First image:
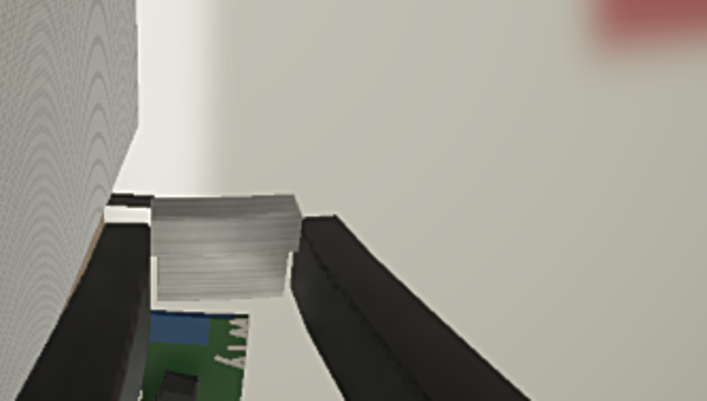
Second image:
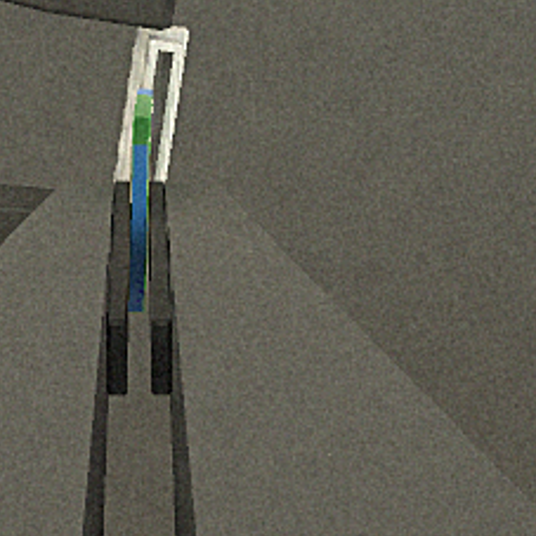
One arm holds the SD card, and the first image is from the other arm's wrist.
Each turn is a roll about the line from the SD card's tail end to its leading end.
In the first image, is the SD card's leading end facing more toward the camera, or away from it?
Toward
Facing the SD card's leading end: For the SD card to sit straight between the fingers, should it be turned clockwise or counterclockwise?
Clockwise
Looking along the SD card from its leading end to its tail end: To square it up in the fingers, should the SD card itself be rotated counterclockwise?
No
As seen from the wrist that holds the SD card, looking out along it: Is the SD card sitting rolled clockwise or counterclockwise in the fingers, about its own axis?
Clockwise
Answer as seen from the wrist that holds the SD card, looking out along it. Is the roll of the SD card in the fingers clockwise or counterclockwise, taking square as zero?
Clockwise
